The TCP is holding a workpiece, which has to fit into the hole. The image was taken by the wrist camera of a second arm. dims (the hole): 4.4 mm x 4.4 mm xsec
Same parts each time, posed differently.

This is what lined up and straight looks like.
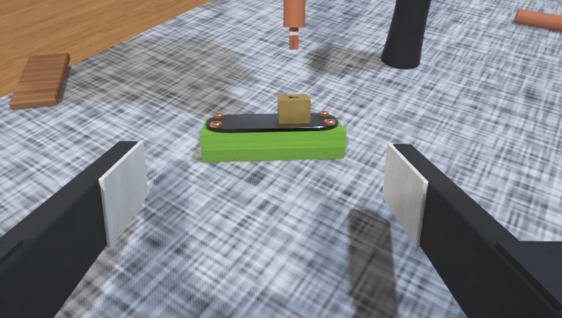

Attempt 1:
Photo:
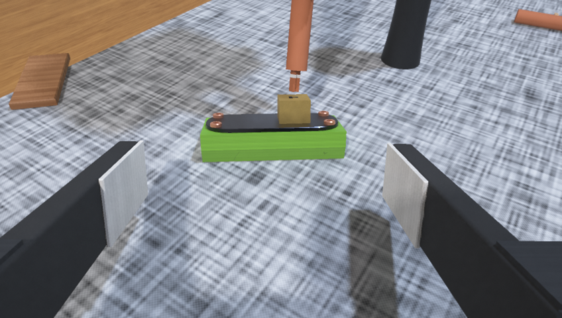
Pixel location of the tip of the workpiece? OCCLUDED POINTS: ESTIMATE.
(294, 91)
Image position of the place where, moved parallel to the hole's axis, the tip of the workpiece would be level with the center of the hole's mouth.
(294, 98)
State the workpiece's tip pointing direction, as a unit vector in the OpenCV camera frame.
[-0.08, 0.97, 0.25]

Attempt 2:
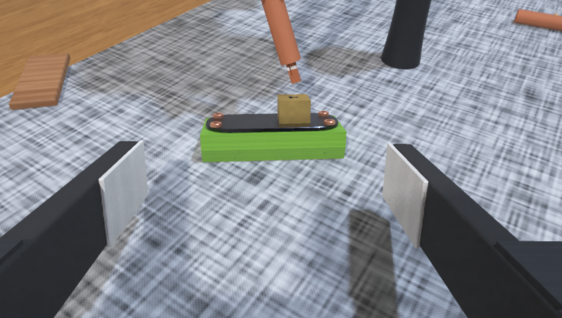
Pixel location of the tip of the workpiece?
(296, 82)
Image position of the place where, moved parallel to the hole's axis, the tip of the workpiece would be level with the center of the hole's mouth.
(296, 96)
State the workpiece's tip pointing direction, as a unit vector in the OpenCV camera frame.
[0.30, 0.90, 0.33]
